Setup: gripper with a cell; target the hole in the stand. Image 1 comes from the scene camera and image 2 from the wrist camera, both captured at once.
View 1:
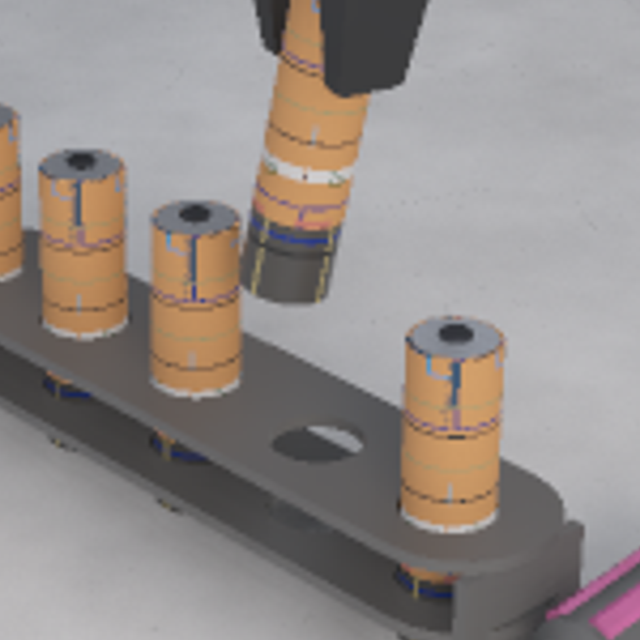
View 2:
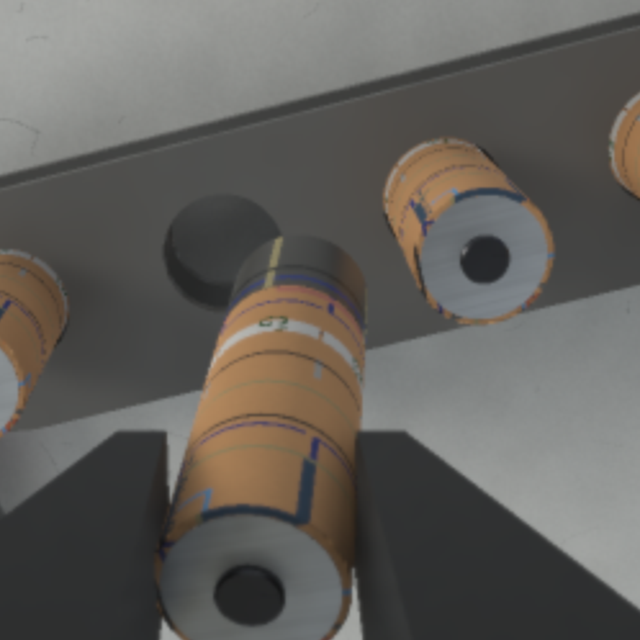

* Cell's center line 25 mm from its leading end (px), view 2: [286, 383]
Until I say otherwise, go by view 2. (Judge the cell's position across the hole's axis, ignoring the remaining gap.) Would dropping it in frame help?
Yes
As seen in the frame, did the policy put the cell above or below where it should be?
Above
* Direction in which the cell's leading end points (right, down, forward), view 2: [0.08, -0.50, 0.87]
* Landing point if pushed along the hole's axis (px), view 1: [281, 415]
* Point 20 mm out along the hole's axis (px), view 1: [318, 349]
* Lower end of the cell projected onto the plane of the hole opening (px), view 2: [295, 244]
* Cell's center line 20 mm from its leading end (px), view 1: [301, 194]
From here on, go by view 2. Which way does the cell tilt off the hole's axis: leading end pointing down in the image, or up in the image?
Up
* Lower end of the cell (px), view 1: [283, 284]
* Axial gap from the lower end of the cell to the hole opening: 29.6 mm
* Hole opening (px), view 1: [316, 438]
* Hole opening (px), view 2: [224, 254]
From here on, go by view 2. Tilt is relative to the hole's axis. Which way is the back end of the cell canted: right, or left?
It's canted left.
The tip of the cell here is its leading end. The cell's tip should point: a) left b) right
a
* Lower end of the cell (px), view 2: [300, 297]
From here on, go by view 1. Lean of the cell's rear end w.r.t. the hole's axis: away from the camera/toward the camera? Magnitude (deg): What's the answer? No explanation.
1 deg toward
